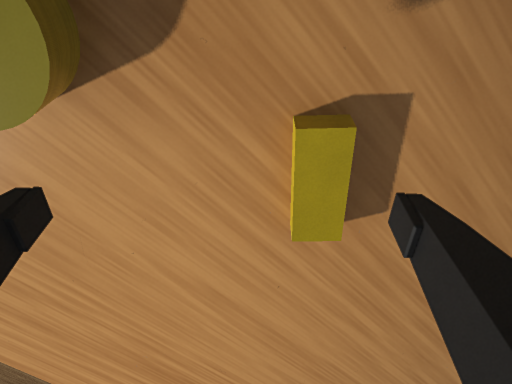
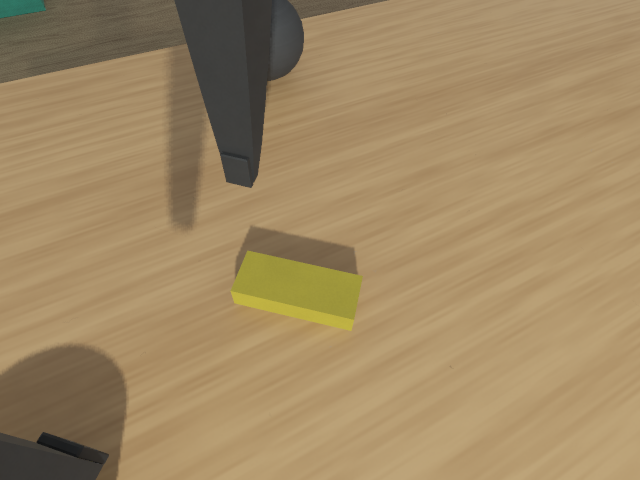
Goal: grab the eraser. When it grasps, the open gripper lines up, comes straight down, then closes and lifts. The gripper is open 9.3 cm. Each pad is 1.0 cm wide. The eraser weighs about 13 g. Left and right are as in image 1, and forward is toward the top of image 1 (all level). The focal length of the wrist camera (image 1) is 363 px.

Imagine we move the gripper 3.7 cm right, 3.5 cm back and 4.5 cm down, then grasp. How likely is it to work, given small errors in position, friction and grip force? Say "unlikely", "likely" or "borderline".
borderline

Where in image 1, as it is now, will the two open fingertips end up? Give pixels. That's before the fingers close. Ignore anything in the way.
(211, 205) and (429, 209)

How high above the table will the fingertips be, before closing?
1.3 cm

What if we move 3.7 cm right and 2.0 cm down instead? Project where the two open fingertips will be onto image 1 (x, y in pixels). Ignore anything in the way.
(196, 164) and (490, 168)

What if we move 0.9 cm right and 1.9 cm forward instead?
(58, 138) and (444, 144)

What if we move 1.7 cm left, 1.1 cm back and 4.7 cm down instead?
(72, 154) and (306, 158)

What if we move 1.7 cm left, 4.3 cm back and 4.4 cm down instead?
(88, 221) and (301, 224)
